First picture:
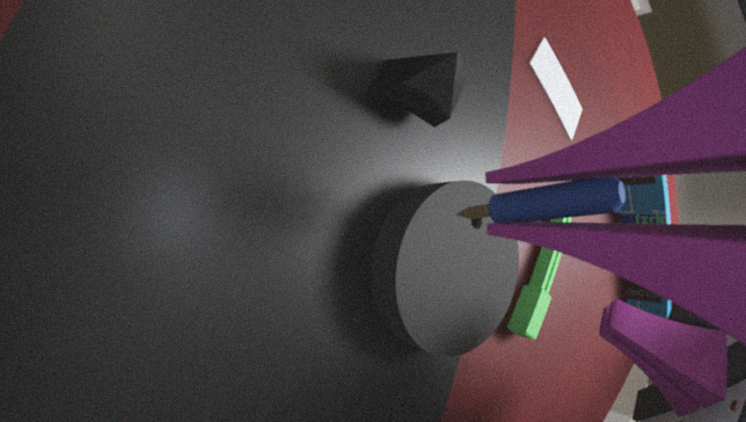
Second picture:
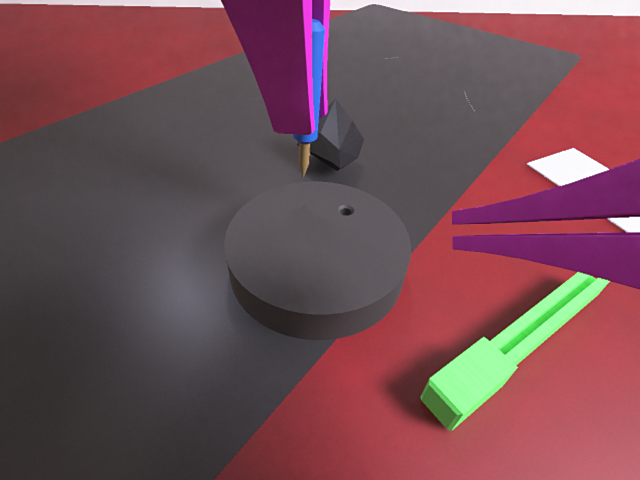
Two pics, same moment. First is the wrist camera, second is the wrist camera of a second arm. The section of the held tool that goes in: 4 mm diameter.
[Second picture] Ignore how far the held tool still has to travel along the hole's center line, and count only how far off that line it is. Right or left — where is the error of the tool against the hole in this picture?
Left
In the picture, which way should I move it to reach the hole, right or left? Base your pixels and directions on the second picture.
right
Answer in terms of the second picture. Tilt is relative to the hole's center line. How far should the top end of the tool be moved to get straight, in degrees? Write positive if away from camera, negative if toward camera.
-5.0°
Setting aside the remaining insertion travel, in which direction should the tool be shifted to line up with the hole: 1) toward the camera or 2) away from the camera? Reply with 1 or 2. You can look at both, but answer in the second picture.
1
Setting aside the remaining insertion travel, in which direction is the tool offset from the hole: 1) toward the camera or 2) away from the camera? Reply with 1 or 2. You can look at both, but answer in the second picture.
2
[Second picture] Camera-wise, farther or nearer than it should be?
Farther
